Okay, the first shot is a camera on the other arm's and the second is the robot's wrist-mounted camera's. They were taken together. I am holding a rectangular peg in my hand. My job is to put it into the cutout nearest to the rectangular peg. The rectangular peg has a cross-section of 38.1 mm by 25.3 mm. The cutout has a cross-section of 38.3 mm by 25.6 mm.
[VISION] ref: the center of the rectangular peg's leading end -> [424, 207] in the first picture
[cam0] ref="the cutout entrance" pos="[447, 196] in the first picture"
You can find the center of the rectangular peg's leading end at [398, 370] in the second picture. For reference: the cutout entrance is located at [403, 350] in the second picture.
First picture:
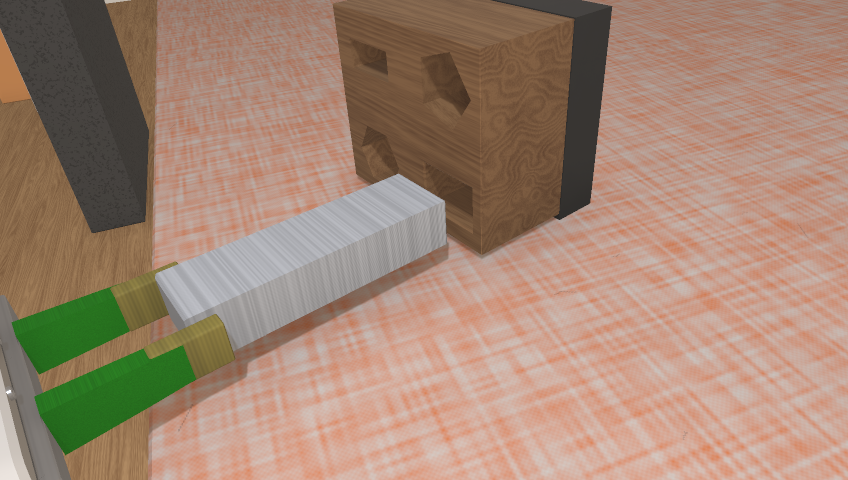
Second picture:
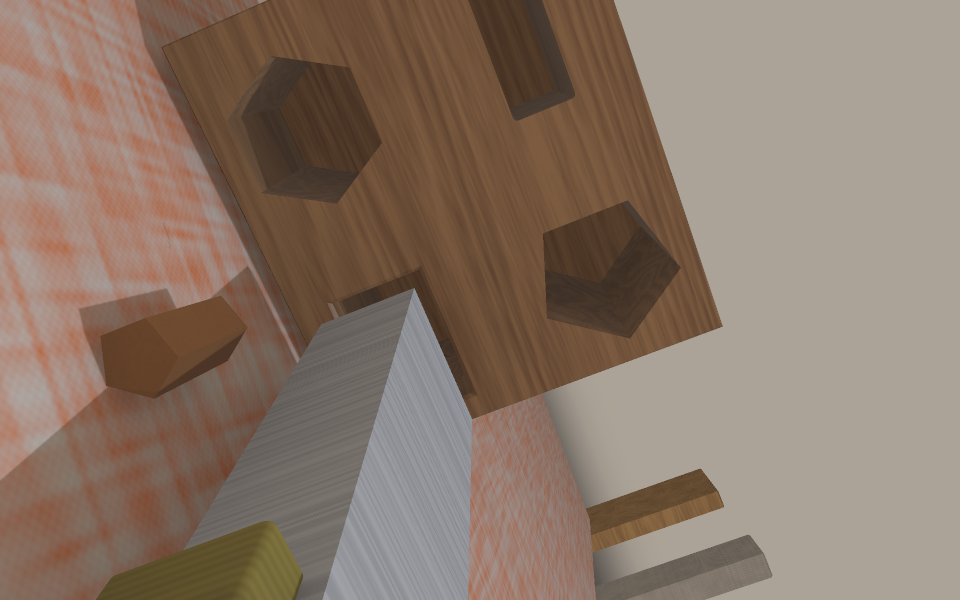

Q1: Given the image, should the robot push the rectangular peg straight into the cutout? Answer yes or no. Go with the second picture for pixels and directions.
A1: Yes. It's lined up and straight, so slide it straight in.
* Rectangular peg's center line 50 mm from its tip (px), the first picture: [341, 245]
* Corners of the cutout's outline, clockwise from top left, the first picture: [423, 163], [471, 188], [471, 231], [426, 203]
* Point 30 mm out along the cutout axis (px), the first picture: [401, 217]
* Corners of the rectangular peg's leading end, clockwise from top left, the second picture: [328, 325], [412, 292], [466, 414], [385, 444]
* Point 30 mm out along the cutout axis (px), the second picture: [392, 392]
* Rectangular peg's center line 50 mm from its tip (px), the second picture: [373, 462]
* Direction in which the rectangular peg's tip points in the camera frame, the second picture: [0.00, -0.28, 0.96]
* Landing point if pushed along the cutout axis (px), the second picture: [403, 350]
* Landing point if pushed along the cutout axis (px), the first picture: [447, 196]
